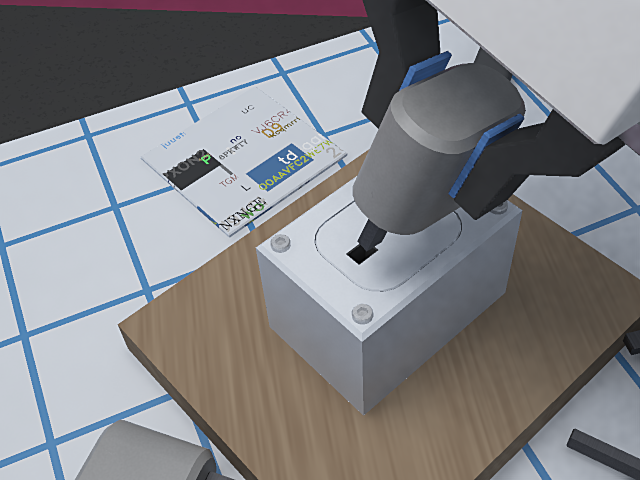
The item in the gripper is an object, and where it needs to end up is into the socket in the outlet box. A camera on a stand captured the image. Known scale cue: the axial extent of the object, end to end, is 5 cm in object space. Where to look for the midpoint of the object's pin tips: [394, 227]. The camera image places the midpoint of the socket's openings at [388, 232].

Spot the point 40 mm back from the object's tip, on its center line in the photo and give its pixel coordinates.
[448, 128]
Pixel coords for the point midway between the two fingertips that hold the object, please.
[433, 154]
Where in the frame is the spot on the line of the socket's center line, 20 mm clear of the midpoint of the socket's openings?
[389, 187]
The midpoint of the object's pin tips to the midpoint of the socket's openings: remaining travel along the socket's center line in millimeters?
10.8 mm
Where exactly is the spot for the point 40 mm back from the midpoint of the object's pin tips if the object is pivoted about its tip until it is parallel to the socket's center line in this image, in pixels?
[397, 124]
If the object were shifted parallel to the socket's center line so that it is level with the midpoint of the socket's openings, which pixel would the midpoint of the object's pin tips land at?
[394, 250]
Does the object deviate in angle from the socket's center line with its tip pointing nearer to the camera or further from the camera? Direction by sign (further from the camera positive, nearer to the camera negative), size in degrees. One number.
-2
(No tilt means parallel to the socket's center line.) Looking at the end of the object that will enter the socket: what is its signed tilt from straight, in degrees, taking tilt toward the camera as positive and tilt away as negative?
2°
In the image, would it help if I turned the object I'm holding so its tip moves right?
Yes
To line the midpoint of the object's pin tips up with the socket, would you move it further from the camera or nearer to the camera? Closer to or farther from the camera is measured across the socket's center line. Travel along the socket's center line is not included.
further
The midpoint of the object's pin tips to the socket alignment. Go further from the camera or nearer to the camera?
further
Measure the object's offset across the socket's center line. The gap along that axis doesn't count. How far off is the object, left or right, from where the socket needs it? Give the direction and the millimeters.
1.8 mm right
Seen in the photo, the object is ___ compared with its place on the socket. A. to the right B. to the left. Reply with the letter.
A
